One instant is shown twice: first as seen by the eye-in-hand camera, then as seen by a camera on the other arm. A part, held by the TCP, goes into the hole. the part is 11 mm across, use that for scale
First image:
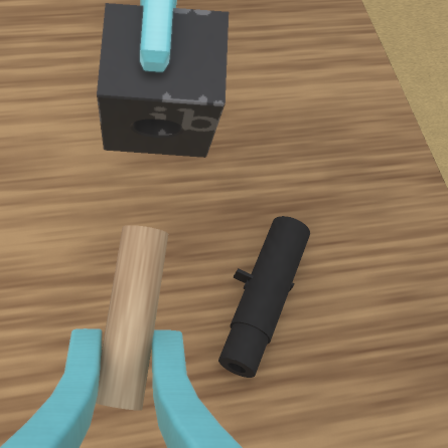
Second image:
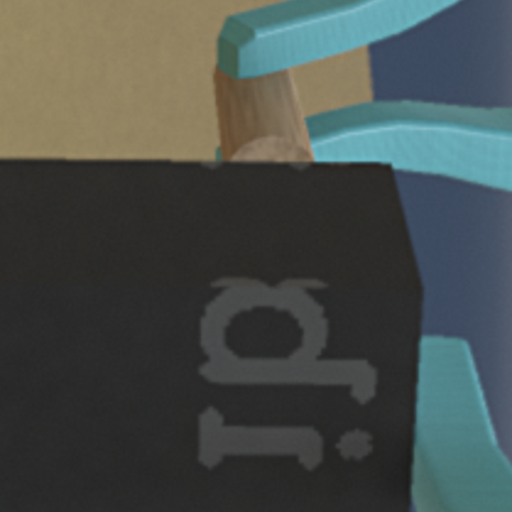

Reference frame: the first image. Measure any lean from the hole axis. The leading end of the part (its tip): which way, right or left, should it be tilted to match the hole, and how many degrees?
Left, 5°
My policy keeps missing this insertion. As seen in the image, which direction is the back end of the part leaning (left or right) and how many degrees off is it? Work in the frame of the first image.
Left, 5 degrees
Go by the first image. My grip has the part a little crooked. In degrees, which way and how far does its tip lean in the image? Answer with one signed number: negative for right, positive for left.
-5°
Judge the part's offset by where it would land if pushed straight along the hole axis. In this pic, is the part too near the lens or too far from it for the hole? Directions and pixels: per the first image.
Too near
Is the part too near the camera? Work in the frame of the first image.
Yes
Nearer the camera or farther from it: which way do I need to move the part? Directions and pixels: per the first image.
Farther from it.
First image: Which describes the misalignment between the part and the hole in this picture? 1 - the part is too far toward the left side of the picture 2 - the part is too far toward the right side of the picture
1
